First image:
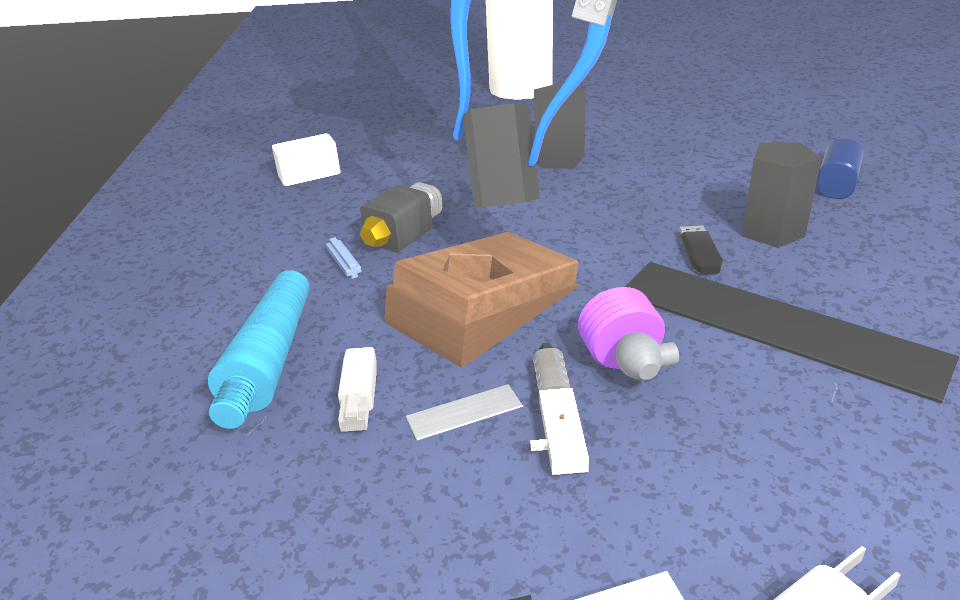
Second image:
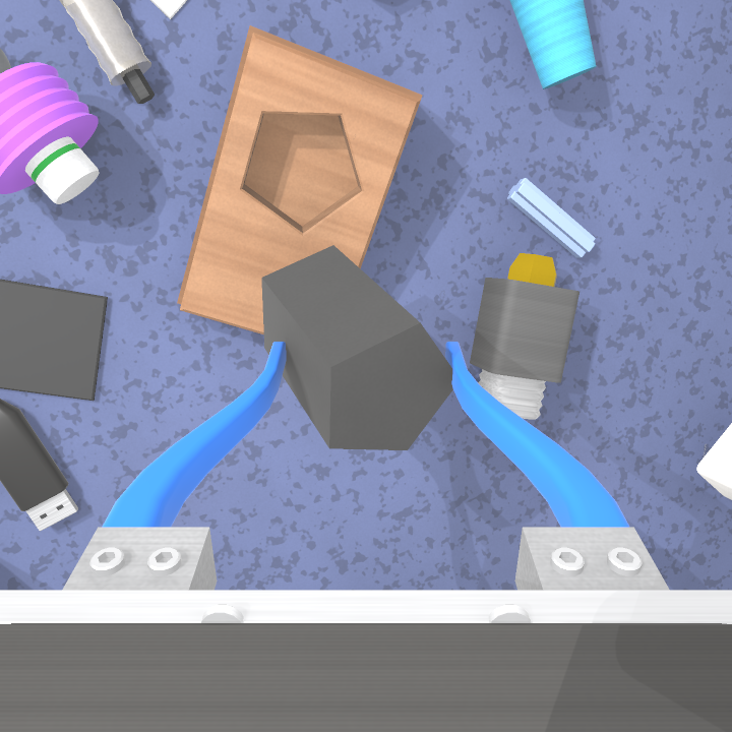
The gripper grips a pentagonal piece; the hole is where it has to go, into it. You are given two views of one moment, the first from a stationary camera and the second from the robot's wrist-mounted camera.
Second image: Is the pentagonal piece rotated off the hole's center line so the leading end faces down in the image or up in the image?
Up

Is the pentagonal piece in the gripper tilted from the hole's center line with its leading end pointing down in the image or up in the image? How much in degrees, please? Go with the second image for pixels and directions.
Up, 9°

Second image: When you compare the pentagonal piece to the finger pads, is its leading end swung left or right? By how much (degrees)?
Left, 25°

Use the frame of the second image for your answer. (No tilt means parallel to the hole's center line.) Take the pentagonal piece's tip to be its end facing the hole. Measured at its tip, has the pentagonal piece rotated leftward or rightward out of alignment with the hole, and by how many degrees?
Leftward, 19°

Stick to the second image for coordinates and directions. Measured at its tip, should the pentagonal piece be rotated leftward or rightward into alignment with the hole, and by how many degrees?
Rightward, 19°

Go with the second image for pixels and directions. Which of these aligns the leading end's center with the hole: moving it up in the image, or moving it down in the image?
Up

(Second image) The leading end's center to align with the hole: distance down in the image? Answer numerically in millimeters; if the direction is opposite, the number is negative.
-36.3

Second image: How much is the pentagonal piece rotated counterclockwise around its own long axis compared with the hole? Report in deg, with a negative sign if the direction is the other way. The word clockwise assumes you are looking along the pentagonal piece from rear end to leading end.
20

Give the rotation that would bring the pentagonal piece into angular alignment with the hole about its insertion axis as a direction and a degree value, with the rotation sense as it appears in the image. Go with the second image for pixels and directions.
clockwise 20 deg
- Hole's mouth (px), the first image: (476, 266)
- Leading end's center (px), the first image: (506, 203)
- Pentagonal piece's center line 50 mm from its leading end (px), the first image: (495, 109)
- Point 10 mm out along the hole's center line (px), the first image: (478, 248)
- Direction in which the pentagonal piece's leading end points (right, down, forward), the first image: [0.12, 0.98, 0.15]
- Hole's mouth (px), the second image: (302, 169)
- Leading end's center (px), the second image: (313, 305)
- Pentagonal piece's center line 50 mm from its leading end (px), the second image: (390, 394)
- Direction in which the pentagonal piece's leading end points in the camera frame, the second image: [-0.42, -0.49, 0.76]
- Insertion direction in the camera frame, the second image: [-0.11, -0.38, 0.92]
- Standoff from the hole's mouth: 24.7 mm
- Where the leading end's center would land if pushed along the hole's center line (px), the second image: (310, 283)
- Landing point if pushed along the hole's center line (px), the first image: (500, 245)
